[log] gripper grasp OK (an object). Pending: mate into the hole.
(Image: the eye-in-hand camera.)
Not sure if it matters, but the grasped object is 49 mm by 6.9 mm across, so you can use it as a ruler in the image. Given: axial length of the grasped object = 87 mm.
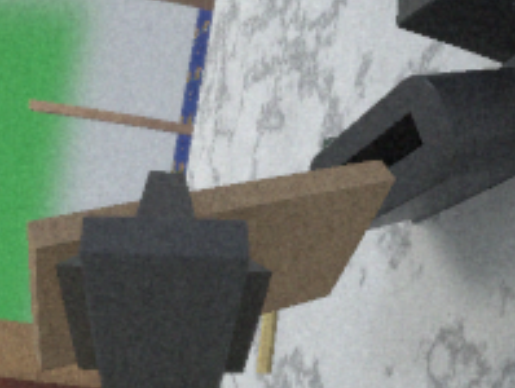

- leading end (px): (353, 233)
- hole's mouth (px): (367, 163)
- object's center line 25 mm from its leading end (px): (276, 251)
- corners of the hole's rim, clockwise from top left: (324, 177), (410, 112), (422, 144), (333, 203)
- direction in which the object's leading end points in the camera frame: [0.92, -0.20, 0.34]
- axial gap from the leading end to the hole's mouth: 12 mm
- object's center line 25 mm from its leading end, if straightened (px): (273, 254)

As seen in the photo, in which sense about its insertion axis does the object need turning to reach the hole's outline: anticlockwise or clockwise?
clockwise

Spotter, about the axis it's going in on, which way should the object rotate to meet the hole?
Clockwise

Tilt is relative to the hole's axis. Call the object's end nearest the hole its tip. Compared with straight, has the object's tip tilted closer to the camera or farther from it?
Farther from the camera.

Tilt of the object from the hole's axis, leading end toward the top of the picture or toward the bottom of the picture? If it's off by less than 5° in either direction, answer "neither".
neither

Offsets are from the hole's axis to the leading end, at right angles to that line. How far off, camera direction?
4 mm too close to the camera.

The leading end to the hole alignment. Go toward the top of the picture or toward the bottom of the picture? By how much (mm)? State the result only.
18 mm up

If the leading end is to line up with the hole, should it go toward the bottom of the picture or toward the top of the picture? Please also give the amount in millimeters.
18 mm up
